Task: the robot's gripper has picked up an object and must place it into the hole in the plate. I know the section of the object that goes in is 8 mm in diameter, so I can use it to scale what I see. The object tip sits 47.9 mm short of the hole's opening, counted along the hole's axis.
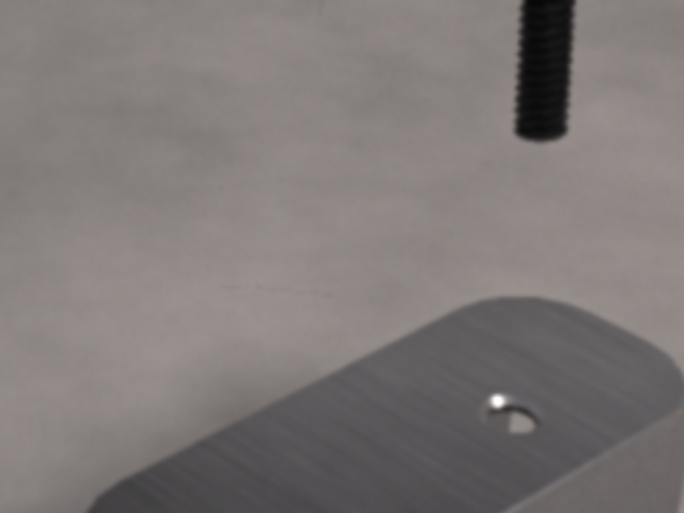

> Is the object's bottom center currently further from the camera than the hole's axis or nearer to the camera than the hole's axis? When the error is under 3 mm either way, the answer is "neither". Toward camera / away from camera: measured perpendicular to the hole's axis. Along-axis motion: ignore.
neither
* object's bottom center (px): (540, 133)
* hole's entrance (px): (511, 414)
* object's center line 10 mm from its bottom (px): (544, 65)
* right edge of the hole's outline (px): (537, 417)
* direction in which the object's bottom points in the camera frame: [0.05, 0.82, 0.57]
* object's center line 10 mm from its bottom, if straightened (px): (549, 67)
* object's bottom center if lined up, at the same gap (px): (552, 135)
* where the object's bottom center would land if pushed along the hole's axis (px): (500, 411)
